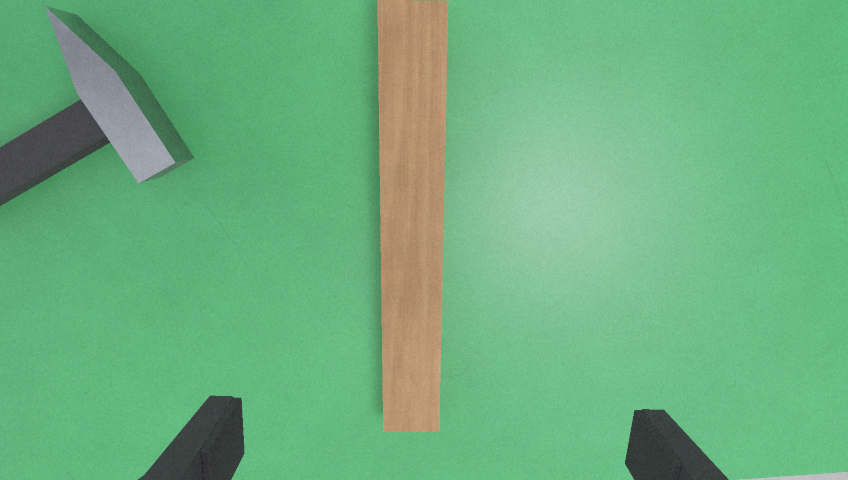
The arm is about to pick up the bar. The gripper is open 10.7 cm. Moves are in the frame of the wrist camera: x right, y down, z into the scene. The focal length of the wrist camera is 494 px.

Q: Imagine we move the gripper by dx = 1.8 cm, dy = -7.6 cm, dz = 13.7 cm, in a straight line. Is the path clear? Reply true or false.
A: true

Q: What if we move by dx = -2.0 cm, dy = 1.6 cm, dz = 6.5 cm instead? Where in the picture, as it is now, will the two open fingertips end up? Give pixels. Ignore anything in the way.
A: [252, 405] and [515, 413]
